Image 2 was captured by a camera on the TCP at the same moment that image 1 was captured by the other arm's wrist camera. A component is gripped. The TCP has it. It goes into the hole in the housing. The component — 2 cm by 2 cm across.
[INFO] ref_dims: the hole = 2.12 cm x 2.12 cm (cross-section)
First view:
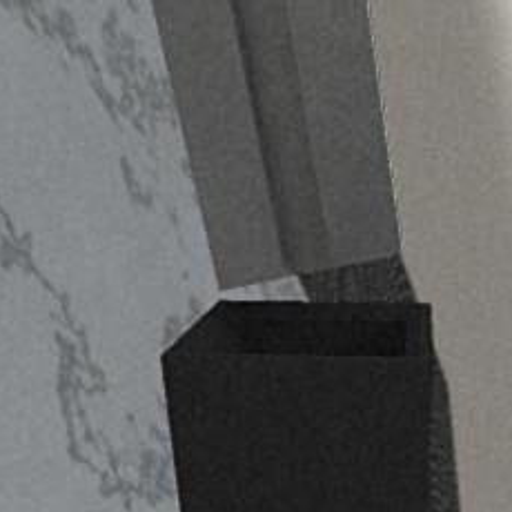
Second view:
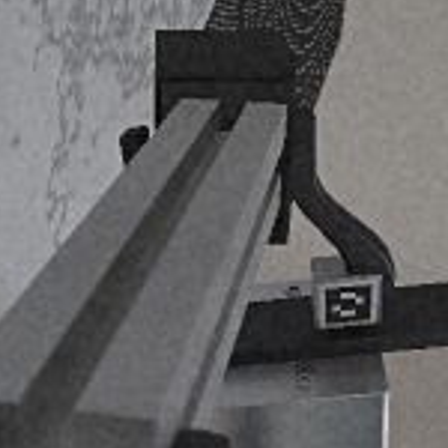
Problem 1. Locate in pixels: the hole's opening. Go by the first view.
(311, 326)
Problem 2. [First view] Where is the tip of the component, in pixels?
(320, 269)
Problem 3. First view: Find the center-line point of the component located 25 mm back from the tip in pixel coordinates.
(273, 13)
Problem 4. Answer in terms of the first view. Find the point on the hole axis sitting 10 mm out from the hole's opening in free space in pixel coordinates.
(309, 227)
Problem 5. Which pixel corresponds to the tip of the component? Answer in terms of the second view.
(231, 154)
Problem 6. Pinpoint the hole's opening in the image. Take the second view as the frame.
(227, 184)
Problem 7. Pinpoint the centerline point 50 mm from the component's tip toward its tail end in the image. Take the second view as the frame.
(185, 240)
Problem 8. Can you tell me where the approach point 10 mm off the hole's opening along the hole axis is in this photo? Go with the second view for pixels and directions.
(229, 206)
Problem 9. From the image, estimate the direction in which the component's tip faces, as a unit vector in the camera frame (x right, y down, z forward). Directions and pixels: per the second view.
[0.22, -0.51, 0.83]
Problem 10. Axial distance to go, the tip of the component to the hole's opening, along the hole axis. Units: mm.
5 mm
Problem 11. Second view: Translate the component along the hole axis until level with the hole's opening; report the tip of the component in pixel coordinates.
(229, 145)
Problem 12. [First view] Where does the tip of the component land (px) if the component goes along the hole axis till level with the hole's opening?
(320, 310)
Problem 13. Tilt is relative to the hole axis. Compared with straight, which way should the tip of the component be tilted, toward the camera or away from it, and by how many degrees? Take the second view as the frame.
Toward the camera, 9°
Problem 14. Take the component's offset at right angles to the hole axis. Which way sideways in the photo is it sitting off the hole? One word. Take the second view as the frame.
right
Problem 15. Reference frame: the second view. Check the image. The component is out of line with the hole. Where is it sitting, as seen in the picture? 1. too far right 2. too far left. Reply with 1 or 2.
1
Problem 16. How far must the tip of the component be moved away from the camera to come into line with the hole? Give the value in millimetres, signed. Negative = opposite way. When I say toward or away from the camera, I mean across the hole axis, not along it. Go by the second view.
+8
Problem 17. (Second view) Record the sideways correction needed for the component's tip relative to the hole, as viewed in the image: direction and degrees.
Left, 10°
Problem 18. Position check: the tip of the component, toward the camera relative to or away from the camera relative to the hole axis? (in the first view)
away
